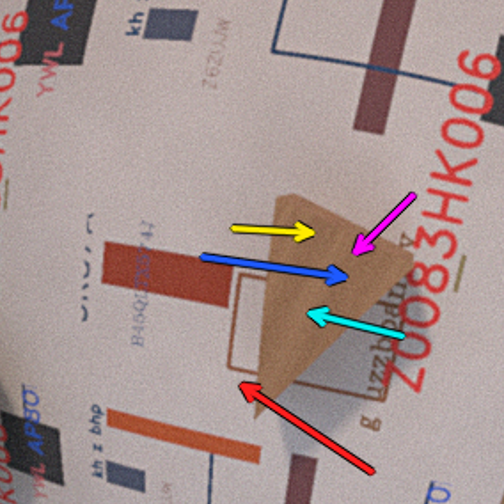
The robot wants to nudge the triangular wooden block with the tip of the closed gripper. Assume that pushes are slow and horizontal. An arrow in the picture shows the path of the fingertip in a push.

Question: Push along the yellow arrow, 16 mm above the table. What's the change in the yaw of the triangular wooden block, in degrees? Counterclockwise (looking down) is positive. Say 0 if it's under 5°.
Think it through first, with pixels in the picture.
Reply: The push goes from (233, 228) to (311, 232).
In the picture, it goes mostly right.
The center of mass is at (317, 289).
The push's line passes above the center of mass.
Pushing right, above the center of mass, turns it clockwise.
Answer: -24
